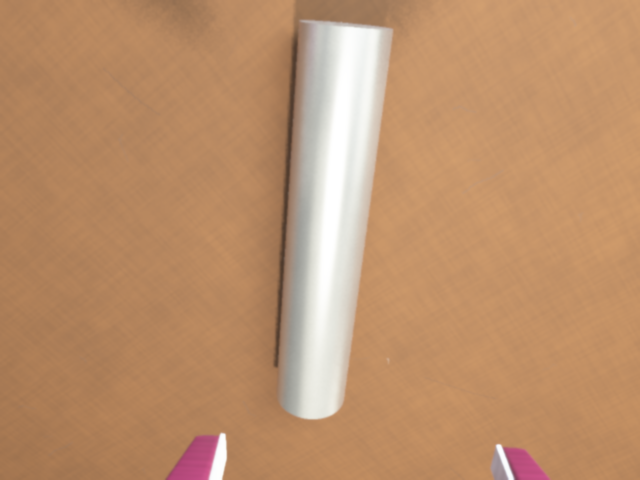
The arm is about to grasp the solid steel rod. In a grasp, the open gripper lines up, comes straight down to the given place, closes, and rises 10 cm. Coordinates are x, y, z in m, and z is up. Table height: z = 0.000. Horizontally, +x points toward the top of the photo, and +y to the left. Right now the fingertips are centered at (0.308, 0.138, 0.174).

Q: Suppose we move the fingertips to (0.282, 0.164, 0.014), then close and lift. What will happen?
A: A finger hits the solid steel rod on the way in.

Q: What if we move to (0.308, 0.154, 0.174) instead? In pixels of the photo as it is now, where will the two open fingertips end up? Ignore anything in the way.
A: (150, 444) and (416, 455)

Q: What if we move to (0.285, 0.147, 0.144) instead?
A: (221, 421) and (418, 429)

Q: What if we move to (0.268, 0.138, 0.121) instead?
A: (264, 409) and (429, 416)

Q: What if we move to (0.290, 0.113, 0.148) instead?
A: (344, 421) and (550, 430)

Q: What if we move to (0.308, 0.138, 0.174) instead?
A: (227, 445) and (494, 456)

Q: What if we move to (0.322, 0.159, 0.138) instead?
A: (164, 293) and (376, 302)
